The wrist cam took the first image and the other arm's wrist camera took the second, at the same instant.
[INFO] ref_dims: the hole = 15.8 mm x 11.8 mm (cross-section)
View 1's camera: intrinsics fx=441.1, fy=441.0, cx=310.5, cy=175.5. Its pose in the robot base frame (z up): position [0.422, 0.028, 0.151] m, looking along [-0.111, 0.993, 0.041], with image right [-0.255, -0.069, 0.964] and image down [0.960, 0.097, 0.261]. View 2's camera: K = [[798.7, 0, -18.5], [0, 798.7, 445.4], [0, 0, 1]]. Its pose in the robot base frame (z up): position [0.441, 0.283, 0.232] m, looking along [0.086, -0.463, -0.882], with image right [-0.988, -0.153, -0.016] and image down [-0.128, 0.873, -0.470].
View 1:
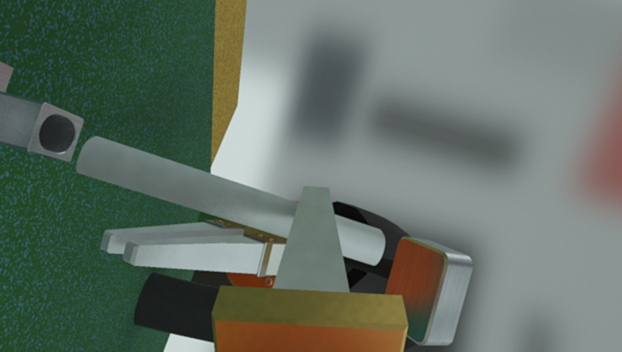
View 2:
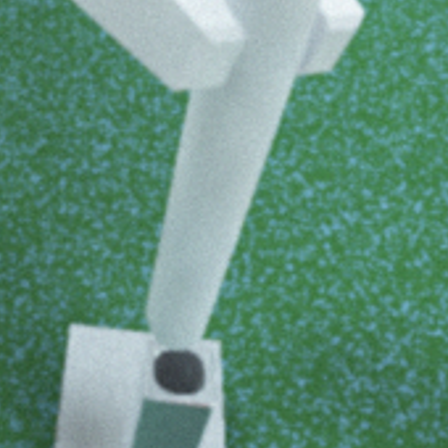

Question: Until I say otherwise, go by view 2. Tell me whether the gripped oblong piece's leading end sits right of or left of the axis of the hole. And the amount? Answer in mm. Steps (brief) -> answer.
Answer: Tip at (174, 320), hole at (179, 370)
Gap along the axis ≈ 13.5 mm
Pushed straight in, it lands at (162, 363)
Its miss has a component of 18.2 px left
Scale that way ≈ 4.34 px/mm
Offset = 18.2 / 4.34 = 4.2 mm
Answer: Left, 4.2 mm

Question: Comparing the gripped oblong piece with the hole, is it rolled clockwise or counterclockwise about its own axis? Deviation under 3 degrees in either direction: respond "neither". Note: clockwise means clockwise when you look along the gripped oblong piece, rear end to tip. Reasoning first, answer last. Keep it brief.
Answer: Across its tip, its midline runs from (149, 326) to (199, 314)
Matched to the hole, that would run from (148, 318) to (200, 322)
So it's rolled about 21° counterclockwise
Answer: Counterclockwise

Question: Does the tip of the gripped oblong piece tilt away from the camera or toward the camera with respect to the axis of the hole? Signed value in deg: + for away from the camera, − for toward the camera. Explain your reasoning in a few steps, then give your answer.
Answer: If it were straight, the gripped oblong piece would be seen about 50° from end-on
It's seen about 31° from end-on
Its rear end leans 50 - 31 = 19° toward the camera, so its tip points away from the camera
Answer: 19

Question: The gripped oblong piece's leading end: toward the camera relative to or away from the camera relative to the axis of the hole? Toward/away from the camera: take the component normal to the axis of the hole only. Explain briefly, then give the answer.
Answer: View 2: tip at (174, 320), hole at (179, 370)
View 1: tip at (87, 154), hole at (58, 134)
Let g be the gap along the axis, d the offset away from view 2's camera, and s the offset to the right in view 2
s ≈ -4.2 mm
In view 2 it looks 10.4 mm out along the axis: 0.72 g + 0.69 d + 0.01 s = 10.4
In view 1 it looks 9.2 mm out along the axis: 0.78 g - 0.61 d + 0.15 s = 9.2
Solving: g = 13.5 mm, d = 1.1 mm
Answer: Away

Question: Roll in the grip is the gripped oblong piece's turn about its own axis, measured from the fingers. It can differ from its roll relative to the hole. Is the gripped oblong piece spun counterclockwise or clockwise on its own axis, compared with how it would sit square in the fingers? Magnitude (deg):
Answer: Clockwise, 11 degrees
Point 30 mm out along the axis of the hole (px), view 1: (141, 155)
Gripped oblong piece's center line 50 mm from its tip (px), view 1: (240, 203)
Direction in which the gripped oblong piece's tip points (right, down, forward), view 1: [-0.93, -0.32, -0.17]
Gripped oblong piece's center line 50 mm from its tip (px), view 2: (216, 168)
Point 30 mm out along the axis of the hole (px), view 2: (209, 267)
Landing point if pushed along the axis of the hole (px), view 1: (50, 144)

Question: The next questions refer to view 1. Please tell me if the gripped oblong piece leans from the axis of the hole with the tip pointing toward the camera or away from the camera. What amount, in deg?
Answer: Toward, 19 degrees
